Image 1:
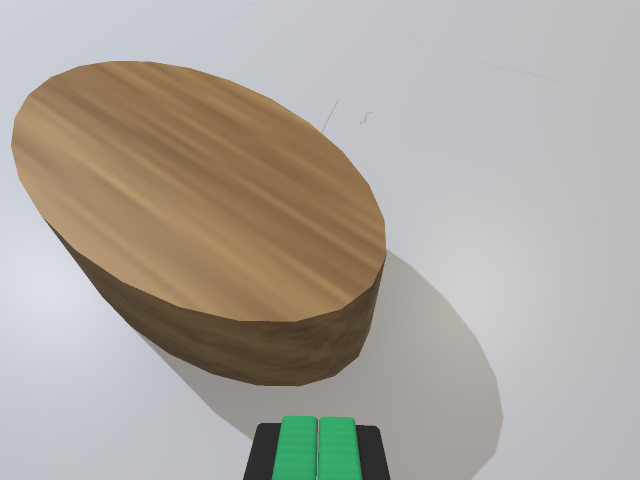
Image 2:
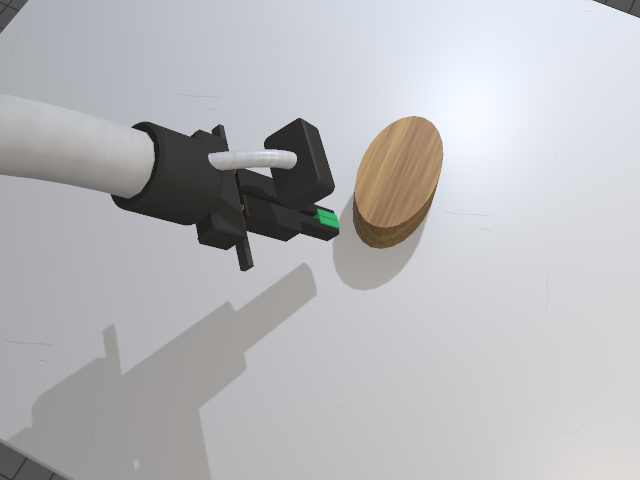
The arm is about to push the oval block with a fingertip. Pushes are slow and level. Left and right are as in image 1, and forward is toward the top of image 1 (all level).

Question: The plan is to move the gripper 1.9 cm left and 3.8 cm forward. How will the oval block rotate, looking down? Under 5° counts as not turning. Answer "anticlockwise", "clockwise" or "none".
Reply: none
